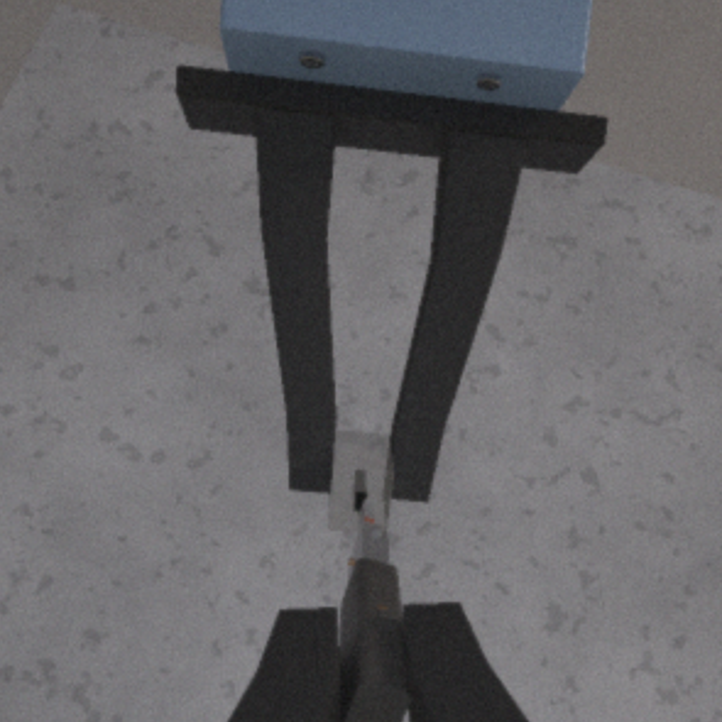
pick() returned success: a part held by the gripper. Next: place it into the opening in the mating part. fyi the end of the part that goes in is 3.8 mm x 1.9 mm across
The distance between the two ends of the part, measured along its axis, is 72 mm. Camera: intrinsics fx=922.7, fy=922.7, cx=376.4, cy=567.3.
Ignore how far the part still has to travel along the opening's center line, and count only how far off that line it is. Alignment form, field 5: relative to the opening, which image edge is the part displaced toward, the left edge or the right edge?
Right edge
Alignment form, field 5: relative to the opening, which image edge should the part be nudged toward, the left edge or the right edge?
Left edge
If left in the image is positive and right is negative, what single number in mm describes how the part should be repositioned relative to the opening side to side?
+1 mm
